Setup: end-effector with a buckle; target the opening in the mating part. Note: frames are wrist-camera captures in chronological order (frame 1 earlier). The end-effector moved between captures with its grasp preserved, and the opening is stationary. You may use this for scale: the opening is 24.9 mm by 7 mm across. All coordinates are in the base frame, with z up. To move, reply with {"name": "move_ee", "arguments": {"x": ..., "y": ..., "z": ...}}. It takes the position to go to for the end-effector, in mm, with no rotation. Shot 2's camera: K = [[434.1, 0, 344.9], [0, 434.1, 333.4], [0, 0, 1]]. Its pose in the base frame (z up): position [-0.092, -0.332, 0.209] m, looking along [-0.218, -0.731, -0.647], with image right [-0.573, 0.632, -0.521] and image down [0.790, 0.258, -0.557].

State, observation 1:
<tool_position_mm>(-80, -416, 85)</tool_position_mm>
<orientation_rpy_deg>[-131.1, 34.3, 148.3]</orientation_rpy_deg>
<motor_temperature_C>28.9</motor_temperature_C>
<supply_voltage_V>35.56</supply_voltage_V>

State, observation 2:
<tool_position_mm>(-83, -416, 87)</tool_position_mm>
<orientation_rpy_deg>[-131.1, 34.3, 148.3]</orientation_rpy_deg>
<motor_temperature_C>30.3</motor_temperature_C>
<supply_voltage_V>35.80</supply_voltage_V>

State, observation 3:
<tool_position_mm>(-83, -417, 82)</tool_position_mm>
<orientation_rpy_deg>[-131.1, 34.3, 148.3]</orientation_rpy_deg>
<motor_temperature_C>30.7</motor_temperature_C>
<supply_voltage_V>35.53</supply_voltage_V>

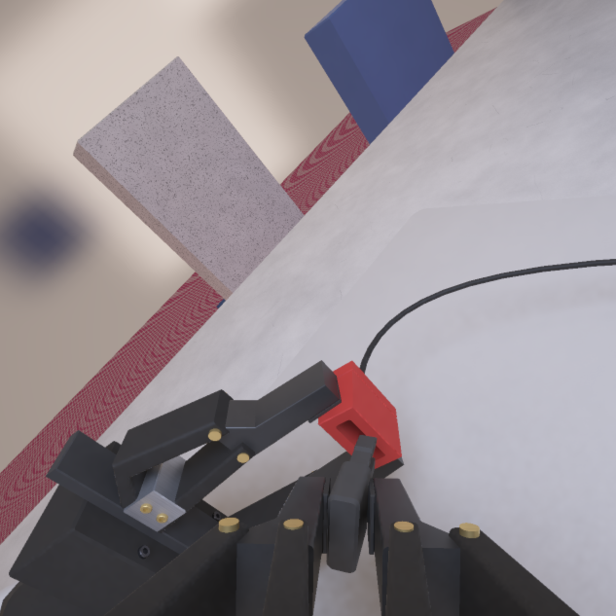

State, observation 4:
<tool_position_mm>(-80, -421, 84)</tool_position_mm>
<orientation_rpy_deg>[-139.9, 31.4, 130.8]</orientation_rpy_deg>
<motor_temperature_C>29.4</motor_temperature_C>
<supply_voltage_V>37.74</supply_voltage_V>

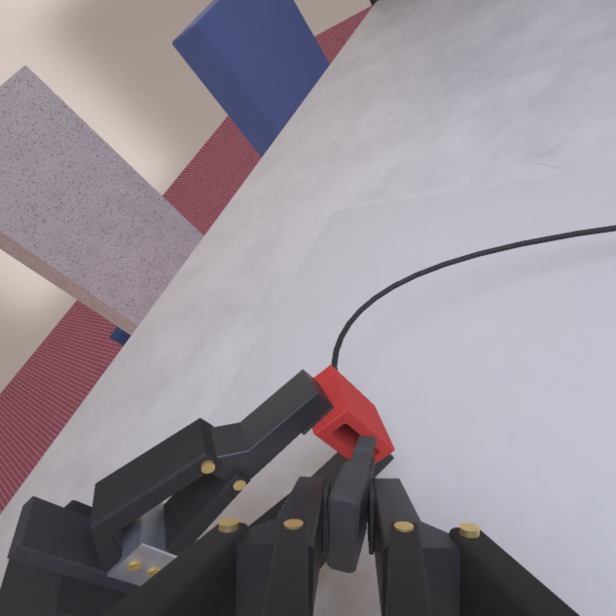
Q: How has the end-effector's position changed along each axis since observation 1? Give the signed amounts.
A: (0, -5, -1)
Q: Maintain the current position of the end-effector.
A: {"name": "move_ee", "arguments": {"x": -80, "y": -421, "z": 84}}
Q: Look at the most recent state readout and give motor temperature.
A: 29.4 C
